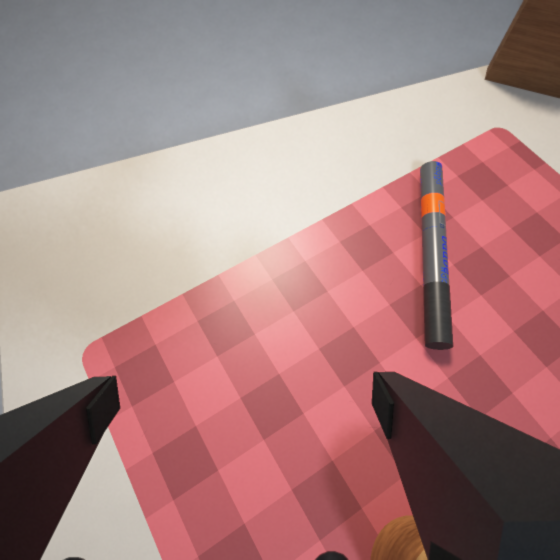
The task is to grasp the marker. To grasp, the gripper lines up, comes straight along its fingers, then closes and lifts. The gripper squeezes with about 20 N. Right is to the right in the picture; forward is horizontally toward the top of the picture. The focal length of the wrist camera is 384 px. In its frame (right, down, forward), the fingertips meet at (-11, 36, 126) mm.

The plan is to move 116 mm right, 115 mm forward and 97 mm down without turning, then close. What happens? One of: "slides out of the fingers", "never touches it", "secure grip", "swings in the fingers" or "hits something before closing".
secure grip
